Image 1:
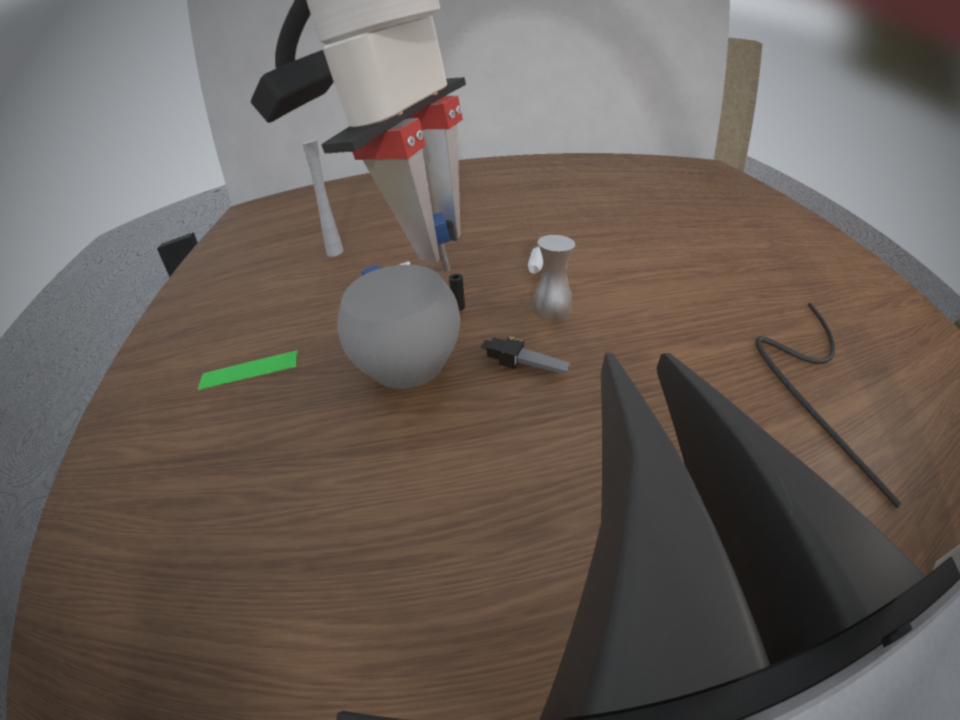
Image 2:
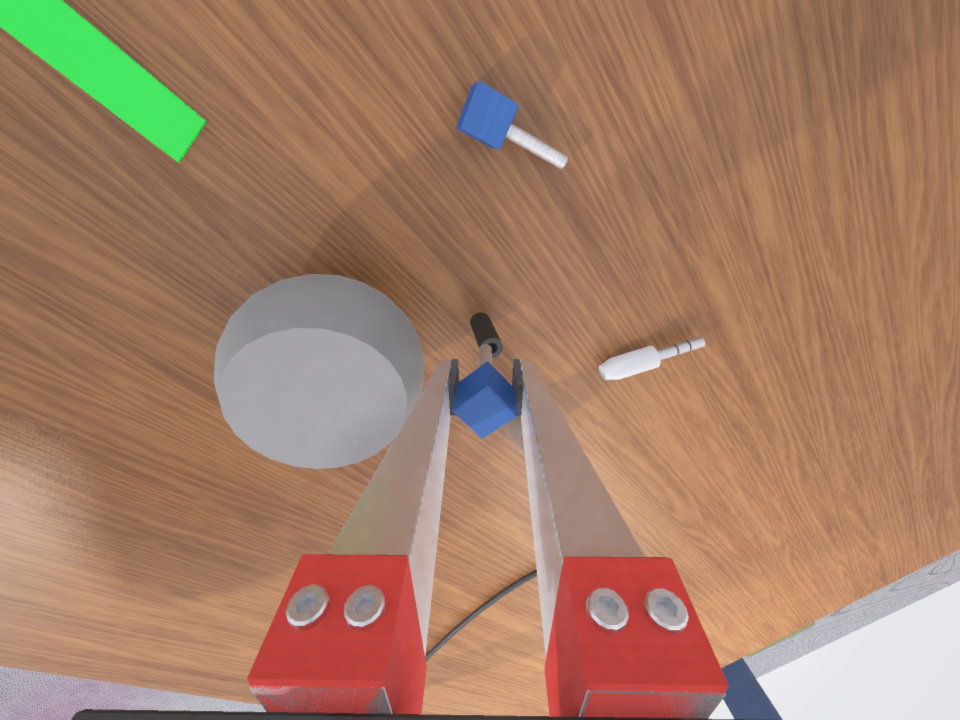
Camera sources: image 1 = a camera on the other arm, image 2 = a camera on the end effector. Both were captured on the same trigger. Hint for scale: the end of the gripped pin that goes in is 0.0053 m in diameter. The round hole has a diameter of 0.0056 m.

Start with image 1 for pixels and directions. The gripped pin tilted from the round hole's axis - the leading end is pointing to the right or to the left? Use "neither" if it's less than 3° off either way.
right

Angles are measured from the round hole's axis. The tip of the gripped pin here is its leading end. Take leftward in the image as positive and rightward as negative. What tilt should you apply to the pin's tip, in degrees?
7.4°

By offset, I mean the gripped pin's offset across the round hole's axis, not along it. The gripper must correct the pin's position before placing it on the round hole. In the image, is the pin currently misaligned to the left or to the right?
To the left

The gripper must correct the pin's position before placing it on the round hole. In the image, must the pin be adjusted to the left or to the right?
To the right

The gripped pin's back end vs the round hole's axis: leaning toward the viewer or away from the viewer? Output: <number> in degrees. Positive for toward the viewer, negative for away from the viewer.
8.6

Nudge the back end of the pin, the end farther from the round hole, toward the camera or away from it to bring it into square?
Away from it

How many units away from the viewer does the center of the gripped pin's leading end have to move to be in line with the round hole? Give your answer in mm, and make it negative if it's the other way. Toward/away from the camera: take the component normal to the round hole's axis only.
1.1

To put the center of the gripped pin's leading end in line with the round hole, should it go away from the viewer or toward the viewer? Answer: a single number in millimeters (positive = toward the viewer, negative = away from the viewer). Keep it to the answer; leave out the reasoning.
-1.1
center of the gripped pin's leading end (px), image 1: [446, 270]
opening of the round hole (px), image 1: [455, 277]
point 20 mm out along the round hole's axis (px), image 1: [453, 253]
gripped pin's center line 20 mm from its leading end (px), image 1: [440, 248]
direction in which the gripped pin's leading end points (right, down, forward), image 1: [0.16, 0.61, 0.78]
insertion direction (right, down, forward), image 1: [0.05, 0.74, 0.68]
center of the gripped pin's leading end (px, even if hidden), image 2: [485, 348]
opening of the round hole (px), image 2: [491, 348]
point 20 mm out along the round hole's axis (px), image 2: [501, 372]
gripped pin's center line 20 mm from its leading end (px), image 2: [485, 373]
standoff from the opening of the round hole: 7.1 mm
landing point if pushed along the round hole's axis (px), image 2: [482, 340]
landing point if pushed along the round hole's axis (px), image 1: [447, 278]
